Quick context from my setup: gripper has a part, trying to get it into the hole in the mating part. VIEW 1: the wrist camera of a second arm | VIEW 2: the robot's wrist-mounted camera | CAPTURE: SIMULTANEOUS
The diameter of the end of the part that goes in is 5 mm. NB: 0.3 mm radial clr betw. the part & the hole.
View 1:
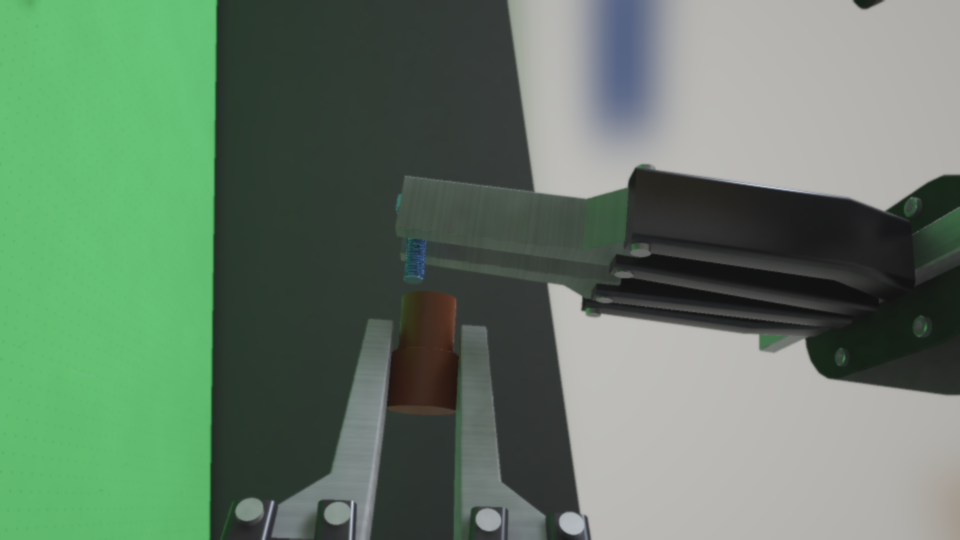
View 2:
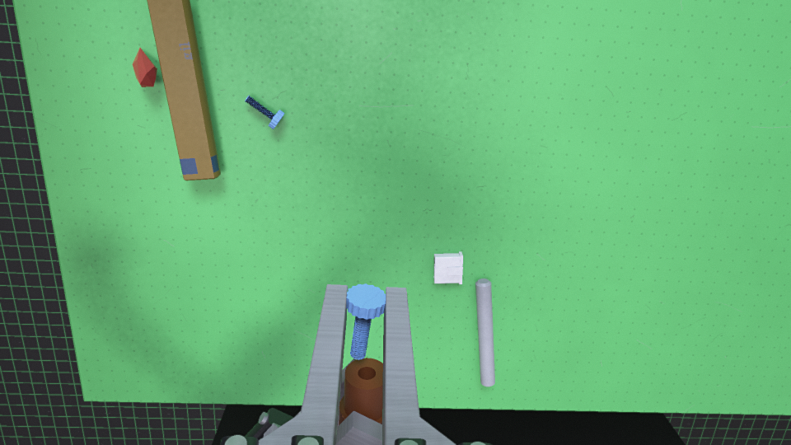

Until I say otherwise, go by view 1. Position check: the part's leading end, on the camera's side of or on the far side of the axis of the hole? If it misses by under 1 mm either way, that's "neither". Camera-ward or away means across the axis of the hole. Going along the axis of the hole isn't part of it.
Camera's side

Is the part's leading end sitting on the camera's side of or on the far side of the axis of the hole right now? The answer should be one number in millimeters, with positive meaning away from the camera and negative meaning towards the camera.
-2.8

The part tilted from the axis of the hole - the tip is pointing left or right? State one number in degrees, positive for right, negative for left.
0

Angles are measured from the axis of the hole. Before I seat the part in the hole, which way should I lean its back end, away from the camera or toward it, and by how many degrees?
Toward the camera, by 5 degrees.

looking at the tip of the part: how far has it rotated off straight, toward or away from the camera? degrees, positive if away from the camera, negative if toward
-5°

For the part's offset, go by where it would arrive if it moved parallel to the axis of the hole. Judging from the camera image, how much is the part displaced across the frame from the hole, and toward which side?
4.4 mm toward the left
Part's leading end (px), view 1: (413, 280)
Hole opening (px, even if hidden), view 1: (429, 299)
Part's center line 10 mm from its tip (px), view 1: (416, 244)
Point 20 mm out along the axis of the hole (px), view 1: (434, 226)
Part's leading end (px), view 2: (357, 354)
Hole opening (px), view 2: (366, 373)
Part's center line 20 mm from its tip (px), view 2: (365, 303)
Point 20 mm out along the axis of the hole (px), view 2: (369, 322)
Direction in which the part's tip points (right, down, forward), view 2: [-0.15, 0.85, 0.50]
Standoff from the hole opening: 3.7 mm
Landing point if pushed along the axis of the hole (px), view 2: (357, 363)
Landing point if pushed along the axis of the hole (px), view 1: (412, 294)

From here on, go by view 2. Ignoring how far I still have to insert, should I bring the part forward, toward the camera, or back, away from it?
I should bring it forward.

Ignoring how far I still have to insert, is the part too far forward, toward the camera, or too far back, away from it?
It's too far back.
